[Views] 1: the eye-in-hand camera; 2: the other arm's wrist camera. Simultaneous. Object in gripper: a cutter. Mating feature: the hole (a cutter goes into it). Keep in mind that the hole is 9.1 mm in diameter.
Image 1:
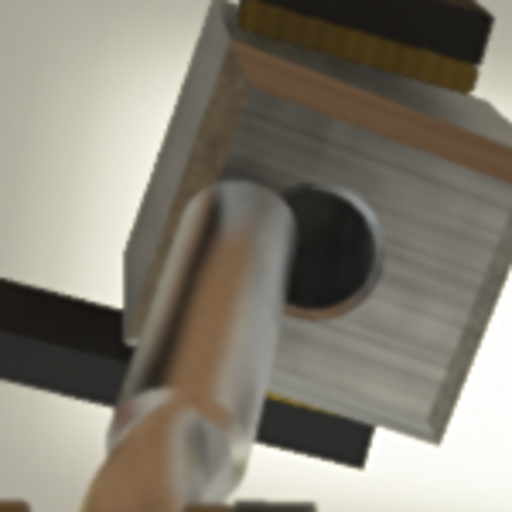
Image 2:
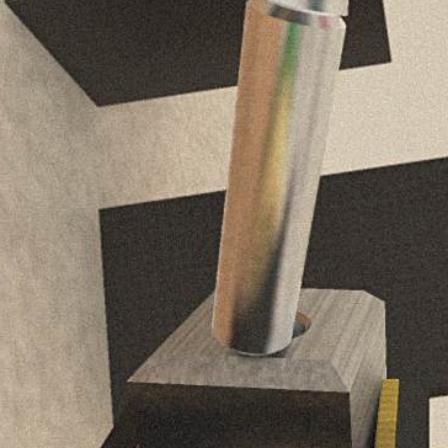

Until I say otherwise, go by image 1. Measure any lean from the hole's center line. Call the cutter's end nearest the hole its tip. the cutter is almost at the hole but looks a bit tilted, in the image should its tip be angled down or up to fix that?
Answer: its tip should be angled down.
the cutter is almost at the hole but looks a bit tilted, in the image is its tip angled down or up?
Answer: its tip is angled up.
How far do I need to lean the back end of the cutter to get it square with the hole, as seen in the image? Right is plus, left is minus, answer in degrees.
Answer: 10°
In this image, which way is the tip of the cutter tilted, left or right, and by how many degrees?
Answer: Right, 10 degrees
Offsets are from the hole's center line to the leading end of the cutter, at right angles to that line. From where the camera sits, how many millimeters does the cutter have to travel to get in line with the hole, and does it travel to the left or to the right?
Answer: 5.4 mm, to the right
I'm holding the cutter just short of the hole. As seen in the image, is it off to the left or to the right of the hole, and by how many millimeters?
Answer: To the left, 5.4 mm
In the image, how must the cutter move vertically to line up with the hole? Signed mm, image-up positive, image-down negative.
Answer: -2.0 mm
